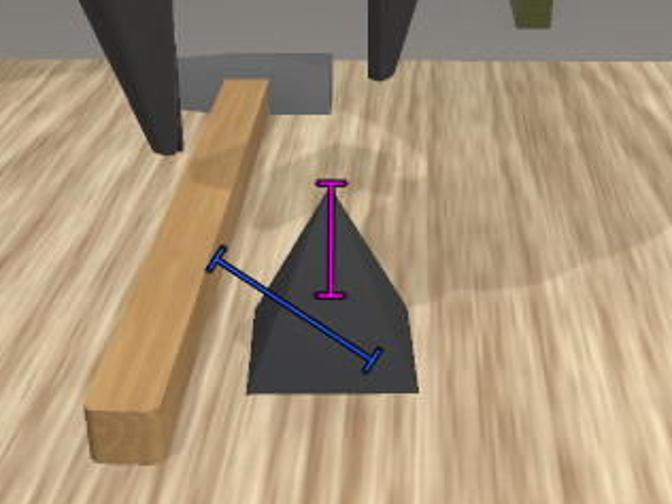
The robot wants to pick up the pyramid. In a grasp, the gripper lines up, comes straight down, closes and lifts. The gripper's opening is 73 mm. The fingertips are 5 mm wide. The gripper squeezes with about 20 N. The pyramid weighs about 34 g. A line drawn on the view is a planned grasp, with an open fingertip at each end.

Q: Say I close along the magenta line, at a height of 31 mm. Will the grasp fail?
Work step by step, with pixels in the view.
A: Open fingertips: [330, 295] and [331, 183]
Way in: clear.
The fingers overlap it by 19 mm from their tips.
Width at the pads: 18 mm
Once gripped, the pads press on it about 25° from head-on.
Weight: about 34 g
Center of mass: [331, 310], 0 mm horizontally from the middle of where it's gripped
The pads can hold that.
Answer: No.
